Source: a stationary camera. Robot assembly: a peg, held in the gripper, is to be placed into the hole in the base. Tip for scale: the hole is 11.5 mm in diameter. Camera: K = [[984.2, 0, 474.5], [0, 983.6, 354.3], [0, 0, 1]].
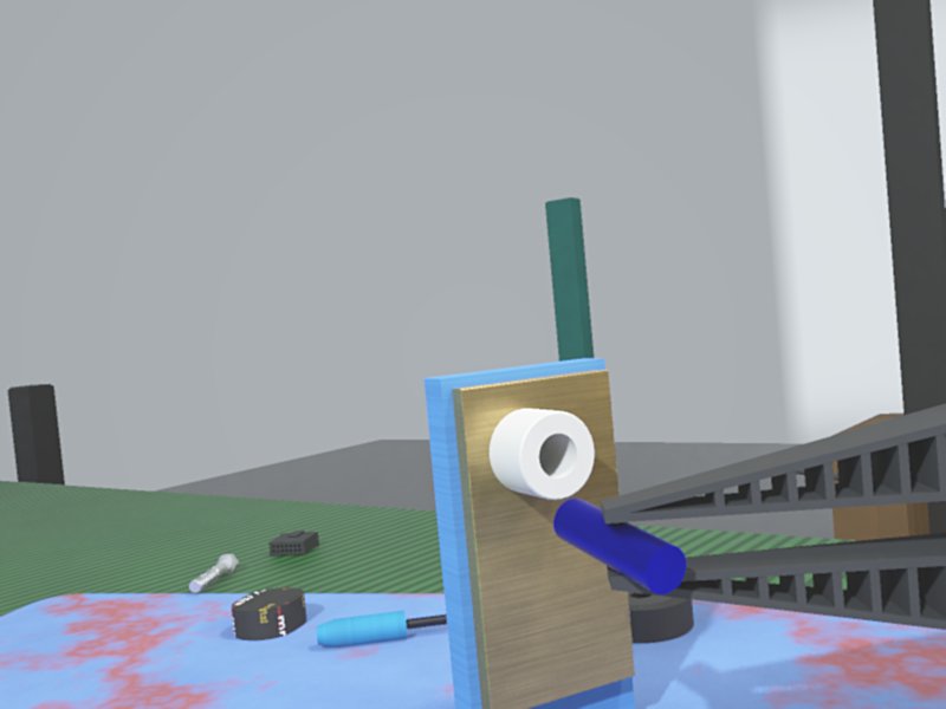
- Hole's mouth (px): [558, 455]
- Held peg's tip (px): [572, 519]
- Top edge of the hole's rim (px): [562, 433]
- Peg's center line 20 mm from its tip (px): [623, 547]
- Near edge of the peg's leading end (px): [554, 516]
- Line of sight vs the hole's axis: 33 degrees
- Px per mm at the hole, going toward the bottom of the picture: 4.0
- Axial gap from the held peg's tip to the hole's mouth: 15.6 mm
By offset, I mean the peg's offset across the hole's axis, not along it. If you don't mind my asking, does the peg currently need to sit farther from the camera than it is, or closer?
farther
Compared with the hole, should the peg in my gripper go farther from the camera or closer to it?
It should go farther from the camera.
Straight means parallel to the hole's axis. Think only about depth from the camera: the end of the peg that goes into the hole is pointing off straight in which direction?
Toward the camera
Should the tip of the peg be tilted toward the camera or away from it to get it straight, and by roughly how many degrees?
Away from the camera, 3°
